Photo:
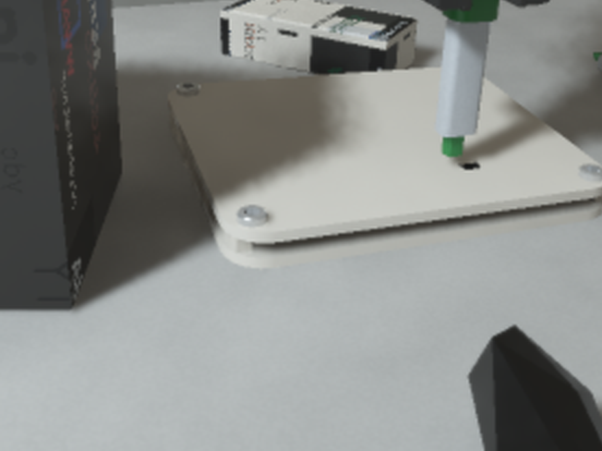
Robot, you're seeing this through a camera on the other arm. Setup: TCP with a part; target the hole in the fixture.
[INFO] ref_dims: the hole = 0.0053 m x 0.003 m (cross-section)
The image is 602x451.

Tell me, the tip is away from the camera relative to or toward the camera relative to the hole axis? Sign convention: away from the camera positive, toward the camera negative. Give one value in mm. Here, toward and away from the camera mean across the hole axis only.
-1.0
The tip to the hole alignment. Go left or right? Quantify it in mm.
4.2 mm right
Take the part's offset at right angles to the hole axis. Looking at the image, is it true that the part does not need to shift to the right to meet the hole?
No
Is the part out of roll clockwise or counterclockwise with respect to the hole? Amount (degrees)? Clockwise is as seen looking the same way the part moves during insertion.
Hard to tell from this view: probably between 38 deg clockwise and 8 deg counterclockwise. I'd look again from closer, or from another side.
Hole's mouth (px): (470, 166)
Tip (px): (453, 154)
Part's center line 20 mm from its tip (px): (462, 69)
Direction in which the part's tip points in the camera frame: [-0.07, 0.90, 0.42]
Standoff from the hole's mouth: 2.9 mm
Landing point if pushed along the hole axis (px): (451, 166)
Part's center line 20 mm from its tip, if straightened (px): (462, 69)
